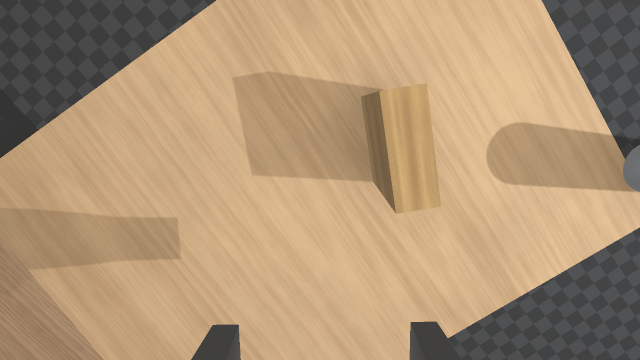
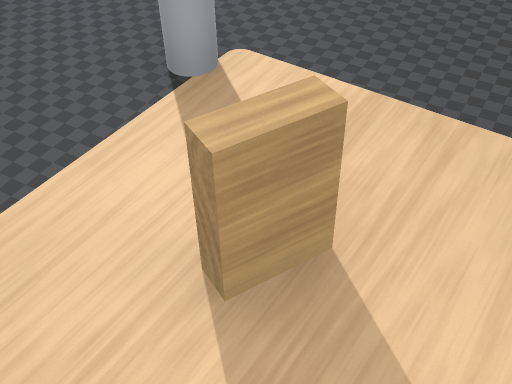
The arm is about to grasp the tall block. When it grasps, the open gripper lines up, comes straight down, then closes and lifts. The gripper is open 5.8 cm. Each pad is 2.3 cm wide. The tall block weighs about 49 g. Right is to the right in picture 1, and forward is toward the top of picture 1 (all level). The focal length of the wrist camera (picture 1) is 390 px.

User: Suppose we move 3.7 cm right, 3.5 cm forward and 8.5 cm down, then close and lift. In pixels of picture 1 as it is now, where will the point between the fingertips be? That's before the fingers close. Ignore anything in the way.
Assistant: [392, 198]

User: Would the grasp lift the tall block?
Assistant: Yes
